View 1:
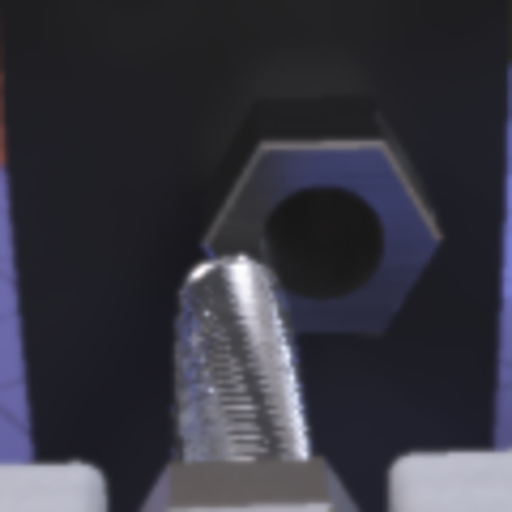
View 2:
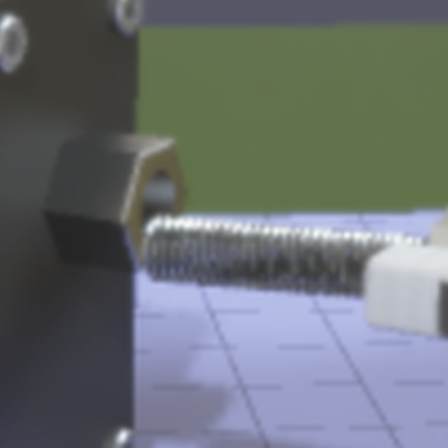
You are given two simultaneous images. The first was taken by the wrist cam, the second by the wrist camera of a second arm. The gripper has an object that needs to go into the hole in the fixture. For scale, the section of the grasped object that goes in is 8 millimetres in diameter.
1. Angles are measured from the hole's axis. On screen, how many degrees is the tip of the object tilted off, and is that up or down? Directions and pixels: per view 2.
3.9°, down

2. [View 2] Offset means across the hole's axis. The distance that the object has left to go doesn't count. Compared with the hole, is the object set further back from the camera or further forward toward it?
Further forward

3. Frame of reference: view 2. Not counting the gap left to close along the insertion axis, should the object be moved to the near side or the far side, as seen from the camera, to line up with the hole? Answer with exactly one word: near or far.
far

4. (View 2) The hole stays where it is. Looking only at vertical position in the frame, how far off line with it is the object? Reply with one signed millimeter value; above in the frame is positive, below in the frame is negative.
-5.2 mm

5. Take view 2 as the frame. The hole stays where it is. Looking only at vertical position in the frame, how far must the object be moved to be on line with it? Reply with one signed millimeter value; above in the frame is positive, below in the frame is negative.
+5.2 mm

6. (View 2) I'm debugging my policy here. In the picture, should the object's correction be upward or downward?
Upward
